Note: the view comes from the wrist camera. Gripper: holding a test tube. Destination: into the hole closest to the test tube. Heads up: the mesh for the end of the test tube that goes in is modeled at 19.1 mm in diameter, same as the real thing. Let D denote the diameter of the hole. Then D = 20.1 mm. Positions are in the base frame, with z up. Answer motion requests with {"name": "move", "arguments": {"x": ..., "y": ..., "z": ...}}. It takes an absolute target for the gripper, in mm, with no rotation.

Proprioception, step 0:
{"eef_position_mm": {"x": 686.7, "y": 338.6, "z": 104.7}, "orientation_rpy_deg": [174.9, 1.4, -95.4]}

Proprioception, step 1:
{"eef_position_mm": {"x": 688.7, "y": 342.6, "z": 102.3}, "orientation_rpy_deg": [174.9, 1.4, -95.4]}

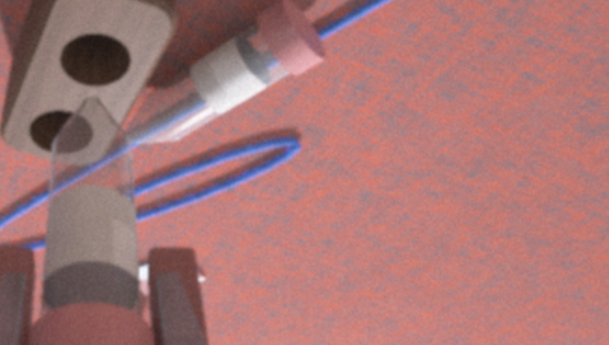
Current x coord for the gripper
688.7 mm
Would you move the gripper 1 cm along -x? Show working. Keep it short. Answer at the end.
Now at {"x": 688.7, "y": 342.6, "z": 102.3}
Move by {"x": -10.0, "y": 0.0, "z": 0.0}
x: 688.7 - 10.0 = 678.7
y: 342.6 + 0.0 = 342.6
z: 102.3 + 0.0 = 102.3
=> {"name": "move", "arguments": {"x": 678.7, "y": 342.6, "z": 102.3}}
